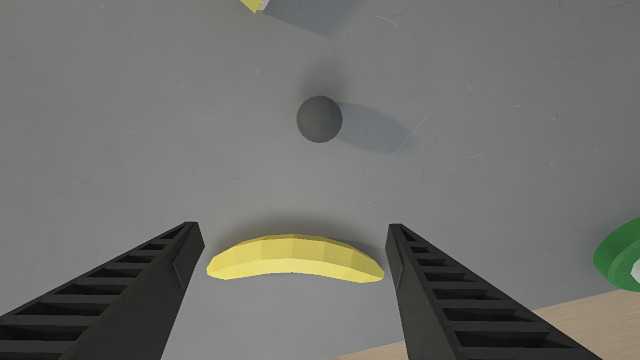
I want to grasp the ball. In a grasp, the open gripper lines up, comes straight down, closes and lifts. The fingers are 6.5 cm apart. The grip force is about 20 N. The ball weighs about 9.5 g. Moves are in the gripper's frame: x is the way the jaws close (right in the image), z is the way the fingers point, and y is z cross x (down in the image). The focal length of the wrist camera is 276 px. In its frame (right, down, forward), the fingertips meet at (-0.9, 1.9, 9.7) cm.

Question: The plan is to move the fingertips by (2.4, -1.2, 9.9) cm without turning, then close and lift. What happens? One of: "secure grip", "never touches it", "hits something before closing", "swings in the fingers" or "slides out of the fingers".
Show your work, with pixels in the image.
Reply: Open fingertips: (293, 112) and (396, 112)
Their height above the table: 2.5 cm
Way in: clear.
The fingers overlap it by 0.6 cm from their tips.
They meet a corner or a slope.
That's too steep for friction to hold.
Answer: slides out of the fingers

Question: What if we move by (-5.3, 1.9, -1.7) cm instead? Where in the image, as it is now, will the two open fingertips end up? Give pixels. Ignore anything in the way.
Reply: (37, 310) and (230, 313)

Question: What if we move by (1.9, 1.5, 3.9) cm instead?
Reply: (275, 202) and (405, 203)

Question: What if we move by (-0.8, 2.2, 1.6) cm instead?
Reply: (208, 247) and (355, 248)

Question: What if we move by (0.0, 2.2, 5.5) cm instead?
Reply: (247, 195) and (363, 197)

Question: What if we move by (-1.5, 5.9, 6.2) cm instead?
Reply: (235, 235) and (333, 236)

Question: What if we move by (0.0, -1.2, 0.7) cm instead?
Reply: (201, 194) and (387, 196)

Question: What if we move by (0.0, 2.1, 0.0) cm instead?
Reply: (213, 273) and (380, 275)
